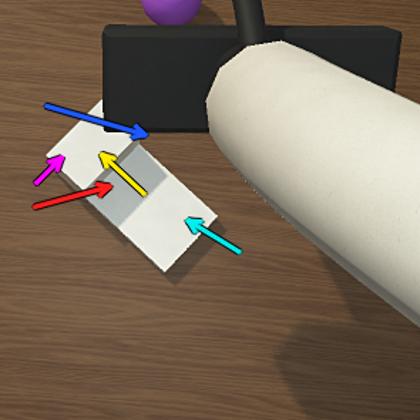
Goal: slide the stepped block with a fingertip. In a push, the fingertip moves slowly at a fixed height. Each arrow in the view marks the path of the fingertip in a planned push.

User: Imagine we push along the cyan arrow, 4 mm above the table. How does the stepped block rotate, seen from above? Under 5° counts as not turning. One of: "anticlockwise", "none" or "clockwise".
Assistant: none
